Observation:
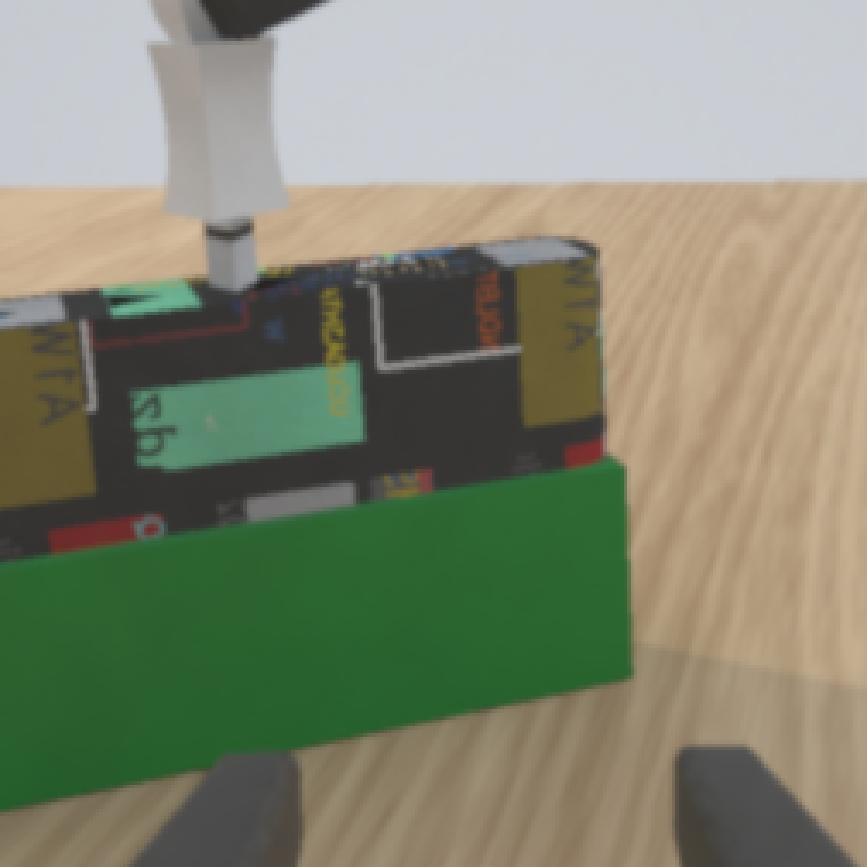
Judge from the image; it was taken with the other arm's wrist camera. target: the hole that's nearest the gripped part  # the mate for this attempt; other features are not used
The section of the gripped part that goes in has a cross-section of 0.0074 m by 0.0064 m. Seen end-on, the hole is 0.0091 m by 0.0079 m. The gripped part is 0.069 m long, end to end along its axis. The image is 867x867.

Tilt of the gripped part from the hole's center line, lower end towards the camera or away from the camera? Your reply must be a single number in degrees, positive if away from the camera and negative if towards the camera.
0
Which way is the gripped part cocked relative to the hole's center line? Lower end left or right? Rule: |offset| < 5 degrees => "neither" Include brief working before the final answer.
Lower end at (235, 285)
30 mm back along its center line: (215, 84)
If it were straight, that would be at (215, 84)
The difference has a component of 0.3 px right
At about 7.01 px/mm, that's 0.3 / 7.01 = 0.0 mm
Its back end leans asin(0.0 / 30) = 0° that way
So: neither
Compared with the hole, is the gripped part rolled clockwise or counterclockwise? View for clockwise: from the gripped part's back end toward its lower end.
Counterclockwise
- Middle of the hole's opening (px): (268, 282)
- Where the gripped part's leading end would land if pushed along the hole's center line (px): (235, 286)
